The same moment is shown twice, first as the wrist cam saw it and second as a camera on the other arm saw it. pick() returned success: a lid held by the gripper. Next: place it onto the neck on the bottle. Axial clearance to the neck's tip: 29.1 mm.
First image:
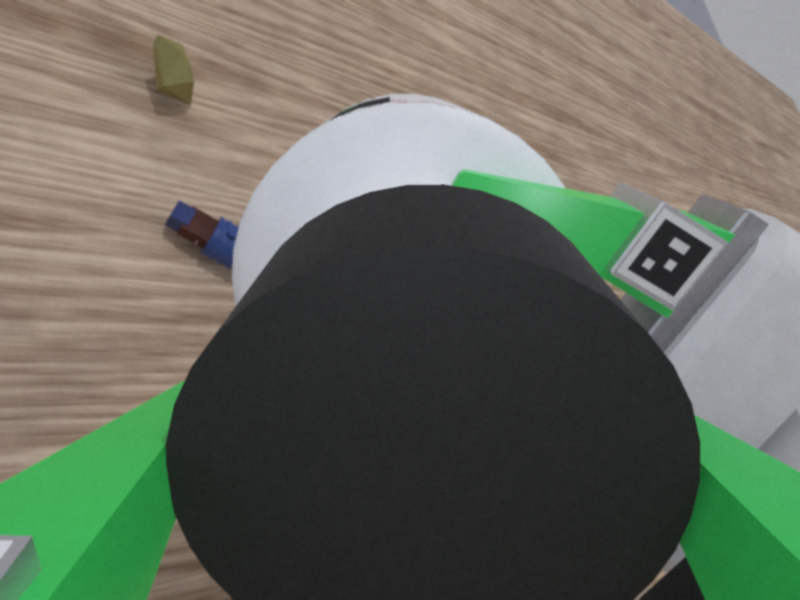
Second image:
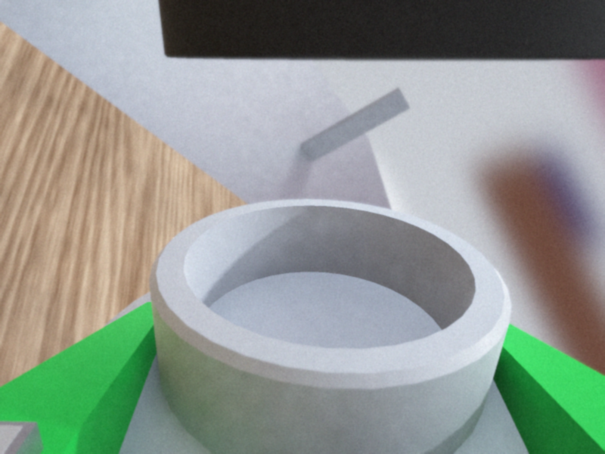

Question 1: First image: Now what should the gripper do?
Tilt the lid's back end 3 deg right, pivoting on its leading end. Shift the lid 1.2 mm left and 6.2 mm away from the camera. Then guide it straight on.
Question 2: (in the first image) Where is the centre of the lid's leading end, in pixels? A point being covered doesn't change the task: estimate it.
[425, 369]
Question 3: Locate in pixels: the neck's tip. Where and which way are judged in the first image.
[414, 327]
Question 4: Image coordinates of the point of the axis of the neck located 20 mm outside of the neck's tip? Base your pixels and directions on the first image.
[418, 376]
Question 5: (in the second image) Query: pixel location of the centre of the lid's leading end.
[384, 56]
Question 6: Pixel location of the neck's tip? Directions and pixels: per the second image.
[328, 255]
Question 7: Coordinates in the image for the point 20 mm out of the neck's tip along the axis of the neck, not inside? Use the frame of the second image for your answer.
[338, 126]
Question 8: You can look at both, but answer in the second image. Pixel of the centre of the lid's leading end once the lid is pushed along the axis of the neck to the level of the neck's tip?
[361, 249]
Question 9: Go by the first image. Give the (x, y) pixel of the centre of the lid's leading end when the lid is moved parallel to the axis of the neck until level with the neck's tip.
[416, 299]
